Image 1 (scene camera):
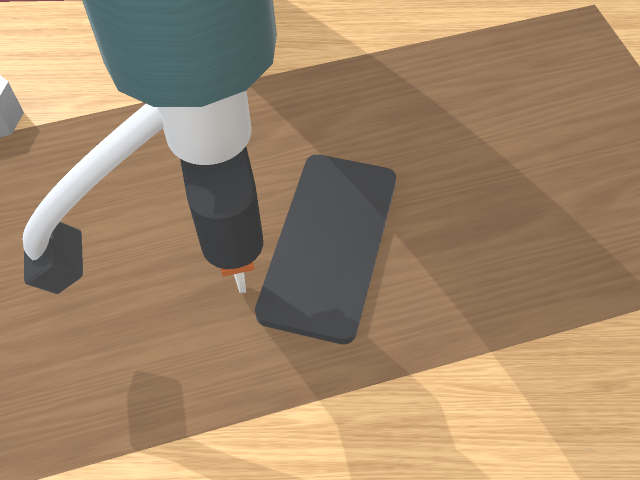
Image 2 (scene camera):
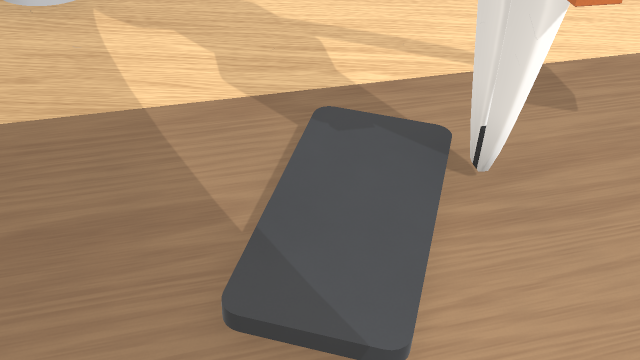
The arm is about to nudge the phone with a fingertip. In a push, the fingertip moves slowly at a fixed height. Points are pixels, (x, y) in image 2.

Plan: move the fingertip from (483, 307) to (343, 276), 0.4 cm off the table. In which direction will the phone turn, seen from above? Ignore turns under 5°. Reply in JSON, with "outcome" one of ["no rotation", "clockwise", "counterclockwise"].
{"outcome": "clockwise"}
